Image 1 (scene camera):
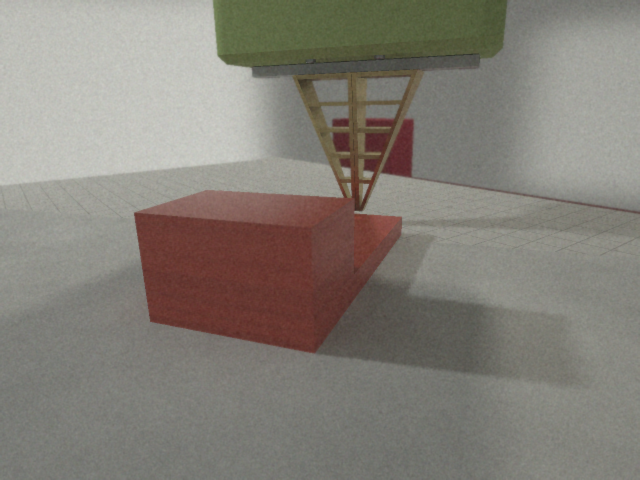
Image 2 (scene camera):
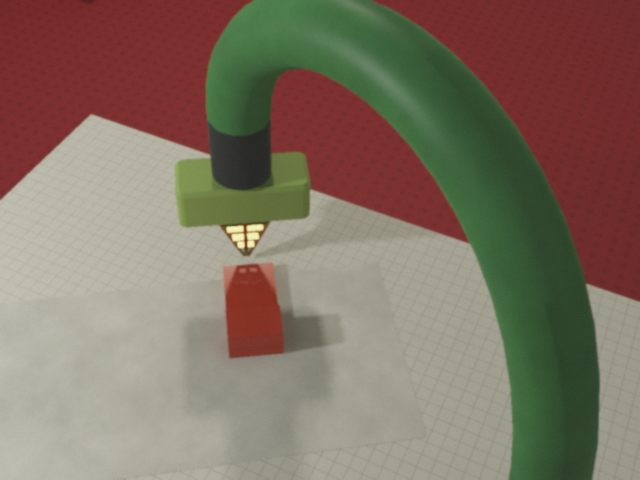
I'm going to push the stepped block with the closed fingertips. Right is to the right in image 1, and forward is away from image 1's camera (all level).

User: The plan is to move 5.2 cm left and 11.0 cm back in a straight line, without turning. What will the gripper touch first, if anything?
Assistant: The stepped block
